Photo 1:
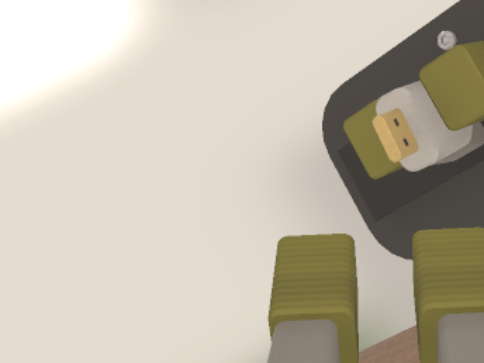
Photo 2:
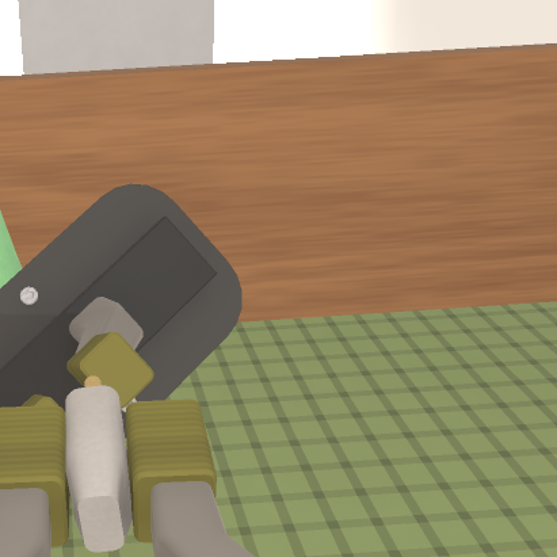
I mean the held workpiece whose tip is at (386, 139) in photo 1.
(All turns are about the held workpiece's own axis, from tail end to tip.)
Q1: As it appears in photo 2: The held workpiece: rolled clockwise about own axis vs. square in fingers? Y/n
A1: No
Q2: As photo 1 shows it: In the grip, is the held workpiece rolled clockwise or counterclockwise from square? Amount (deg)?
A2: Clockwise, 5°
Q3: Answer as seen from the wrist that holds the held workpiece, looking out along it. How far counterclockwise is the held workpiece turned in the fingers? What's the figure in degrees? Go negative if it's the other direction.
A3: 5
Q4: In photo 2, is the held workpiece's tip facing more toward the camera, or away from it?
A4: Away
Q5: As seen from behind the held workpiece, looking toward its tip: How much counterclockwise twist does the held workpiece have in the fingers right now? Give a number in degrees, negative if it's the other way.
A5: 5
